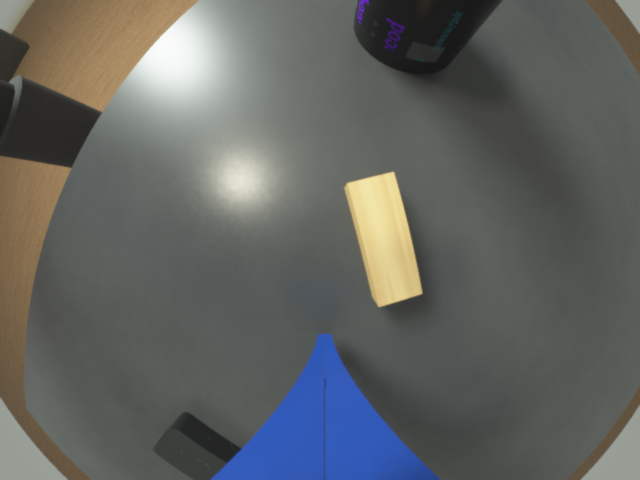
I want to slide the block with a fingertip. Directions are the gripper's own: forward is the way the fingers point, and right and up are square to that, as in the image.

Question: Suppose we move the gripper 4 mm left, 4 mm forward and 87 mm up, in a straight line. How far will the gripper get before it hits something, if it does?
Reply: All the way

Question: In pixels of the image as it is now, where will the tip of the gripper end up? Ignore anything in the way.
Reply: (315, 164)

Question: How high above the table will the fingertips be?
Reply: 9 mm

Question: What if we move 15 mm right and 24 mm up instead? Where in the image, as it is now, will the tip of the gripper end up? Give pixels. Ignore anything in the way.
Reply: (355, 297)

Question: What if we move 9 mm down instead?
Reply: (324, 356)

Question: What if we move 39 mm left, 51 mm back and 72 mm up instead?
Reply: (187, 193)

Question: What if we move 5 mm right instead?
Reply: (334, 341)

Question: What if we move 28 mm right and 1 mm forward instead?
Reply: (379, 338)
